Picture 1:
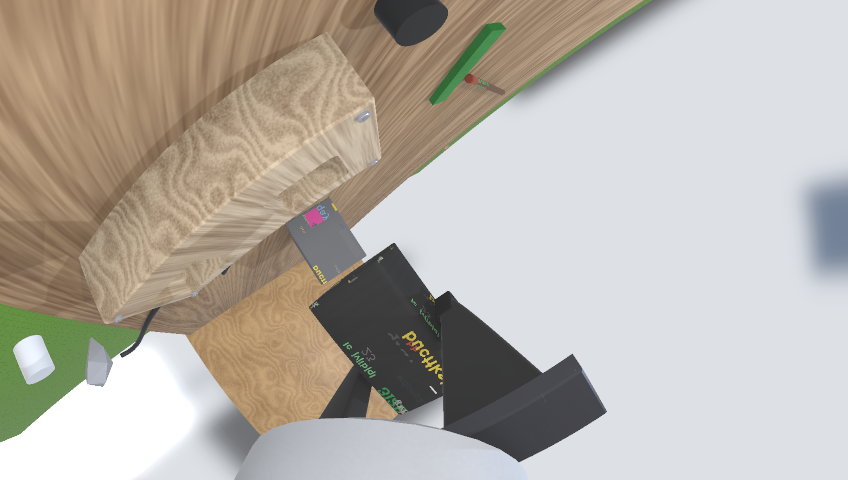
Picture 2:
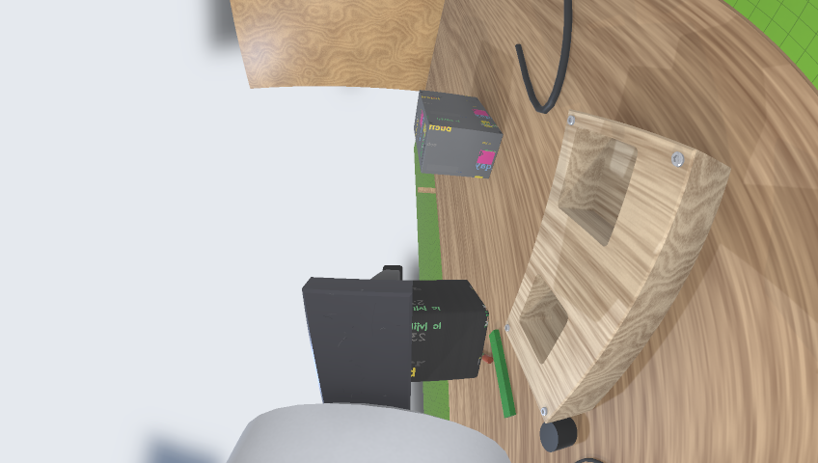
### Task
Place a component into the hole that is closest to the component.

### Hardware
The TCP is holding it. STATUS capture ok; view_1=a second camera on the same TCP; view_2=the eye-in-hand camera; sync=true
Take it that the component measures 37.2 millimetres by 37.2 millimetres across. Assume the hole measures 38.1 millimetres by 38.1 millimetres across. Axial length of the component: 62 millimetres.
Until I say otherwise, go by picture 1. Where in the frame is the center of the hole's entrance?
(309,188)
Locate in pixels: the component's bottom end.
(353,272)
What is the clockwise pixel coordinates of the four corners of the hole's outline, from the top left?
(259,208), (337,154), (349,172), (289,214)
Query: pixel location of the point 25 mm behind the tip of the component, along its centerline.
(387,318)
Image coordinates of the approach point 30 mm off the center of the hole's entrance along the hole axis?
(344,243)
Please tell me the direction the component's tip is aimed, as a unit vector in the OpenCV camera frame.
[-0.57, -0.82, -0.09]
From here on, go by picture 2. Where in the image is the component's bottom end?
(472,327)
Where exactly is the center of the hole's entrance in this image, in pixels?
(540,319)
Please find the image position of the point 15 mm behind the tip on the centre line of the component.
(441,328)
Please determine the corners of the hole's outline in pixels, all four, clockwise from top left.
(537,271), (570,317), (541,366), (518,320)
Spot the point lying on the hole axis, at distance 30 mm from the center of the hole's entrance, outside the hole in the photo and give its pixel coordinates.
(491,322)
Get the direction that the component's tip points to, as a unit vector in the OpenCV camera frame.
[1.00, 0.02, 0.10]
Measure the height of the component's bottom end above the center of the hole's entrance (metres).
0.0429
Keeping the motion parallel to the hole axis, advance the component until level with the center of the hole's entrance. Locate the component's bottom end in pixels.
(546,321)
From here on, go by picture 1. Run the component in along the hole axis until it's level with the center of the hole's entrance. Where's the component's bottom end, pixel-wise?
(301,190)
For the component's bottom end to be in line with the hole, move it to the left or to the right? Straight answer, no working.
Right
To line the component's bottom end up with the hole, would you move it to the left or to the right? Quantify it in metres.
0.0036 m right
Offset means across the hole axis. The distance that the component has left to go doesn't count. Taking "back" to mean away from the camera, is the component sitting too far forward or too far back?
too far forward
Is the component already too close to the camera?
Yes
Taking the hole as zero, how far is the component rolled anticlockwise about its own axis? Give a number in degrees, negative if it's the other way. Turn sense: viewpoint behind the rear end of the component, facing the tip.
14
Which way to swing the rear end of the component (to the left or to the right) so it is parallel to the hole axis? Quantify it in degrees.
2° left
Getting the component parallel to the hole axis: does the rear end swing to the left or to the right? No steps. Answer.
Left
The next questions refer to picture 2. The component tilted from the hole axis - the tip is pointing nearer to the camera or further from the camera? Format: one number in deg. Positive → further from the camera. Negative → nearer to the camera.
-2
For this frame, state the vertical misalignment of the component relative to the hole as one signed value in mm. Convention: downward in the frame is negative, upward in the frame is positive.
-1.7 mm
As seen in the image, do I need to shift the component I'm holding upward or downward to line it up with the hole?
upward
